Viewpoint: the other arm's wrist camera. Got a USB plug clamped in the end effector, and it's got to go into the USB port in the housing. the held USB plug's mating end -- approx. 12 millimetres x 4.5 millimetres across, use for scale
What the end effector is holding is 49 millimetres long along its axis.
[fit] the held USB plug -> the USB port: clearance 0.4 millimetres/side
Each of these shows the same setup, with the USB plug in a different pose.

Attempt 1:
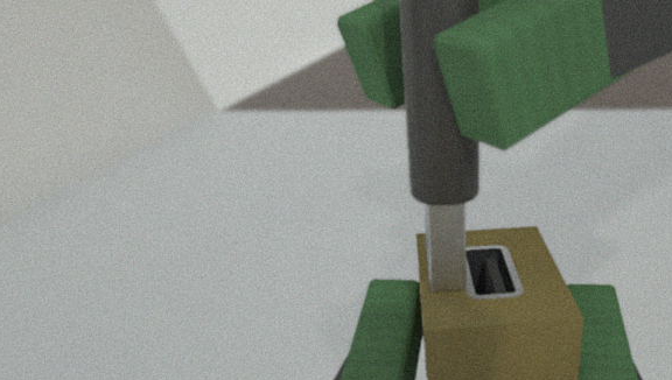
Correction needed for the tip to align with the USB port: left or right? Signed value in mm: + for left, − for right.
-5.9

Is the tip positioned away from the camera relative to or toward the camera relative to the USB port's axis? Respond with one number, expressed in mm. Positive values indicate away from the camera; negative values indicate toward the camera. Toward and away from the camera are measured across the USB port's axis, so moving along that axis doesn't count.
-0.2

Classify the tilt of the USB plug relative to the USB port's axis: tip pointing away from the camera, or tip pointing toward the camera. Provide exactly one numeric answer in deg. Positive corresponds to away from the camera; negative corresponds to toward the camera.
-1

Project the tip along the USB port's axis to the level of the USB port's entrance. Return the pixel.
(445, 272)

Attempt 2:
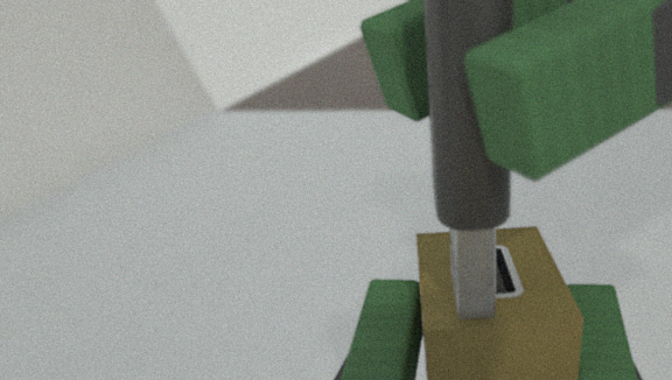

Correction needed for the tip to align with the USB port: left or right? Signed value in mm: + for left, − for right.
-2.3

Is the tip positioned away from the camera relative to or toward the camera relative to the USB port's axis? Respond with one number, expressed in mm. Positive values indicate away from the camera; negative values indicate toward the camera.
-6.4

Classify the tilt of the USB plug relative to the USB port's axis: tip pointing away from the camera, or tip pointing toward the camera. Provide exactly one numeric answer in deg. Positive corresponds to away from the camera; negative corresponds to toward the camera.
0

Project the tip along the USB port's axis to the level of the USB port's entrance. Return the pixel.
(472, 295)

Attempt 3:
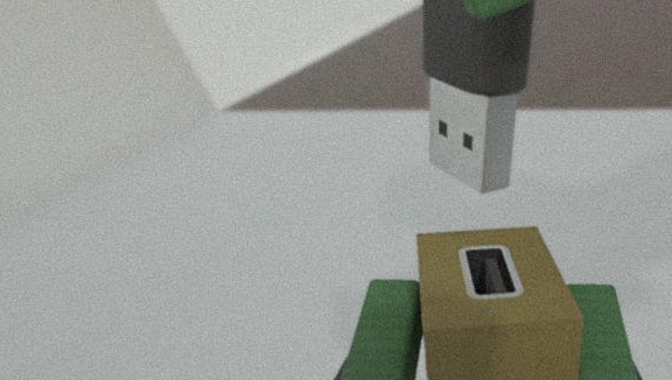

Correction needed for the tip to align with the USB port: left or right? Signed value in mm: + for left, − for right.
-2.7

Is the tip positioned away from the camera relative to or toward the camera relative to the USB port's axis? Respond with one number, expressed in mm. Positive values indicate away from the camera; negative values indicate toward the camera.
3.3

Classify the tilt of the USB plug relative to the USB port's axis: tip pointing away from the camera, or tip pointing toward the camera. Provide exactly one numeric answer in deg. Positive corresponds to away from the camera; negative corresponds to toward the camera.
2

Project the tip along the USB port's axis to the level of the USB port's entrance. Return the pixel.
(469, 259)

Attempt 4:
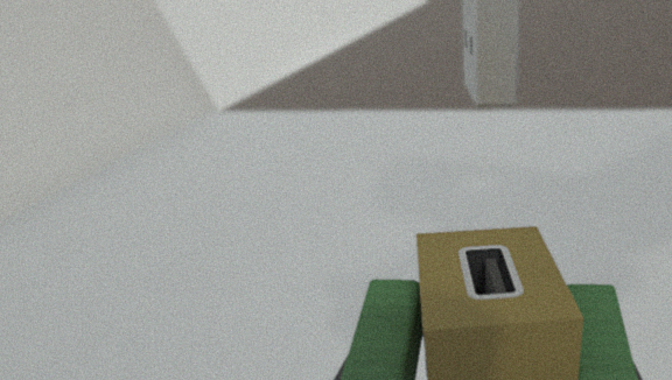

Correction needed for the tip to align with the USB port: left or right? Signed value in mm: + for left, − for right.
0.0

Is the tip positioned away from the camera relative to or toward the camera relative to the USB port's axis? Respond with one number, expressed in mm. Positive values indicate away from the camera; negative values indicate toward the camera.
0.0

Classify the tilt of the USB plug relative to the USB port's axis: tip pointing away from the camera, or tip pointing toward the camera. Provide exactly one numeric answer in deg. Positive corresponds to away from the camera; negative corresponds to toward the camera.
0

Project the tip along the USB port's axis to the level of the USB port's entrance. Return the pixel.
(489, 270)
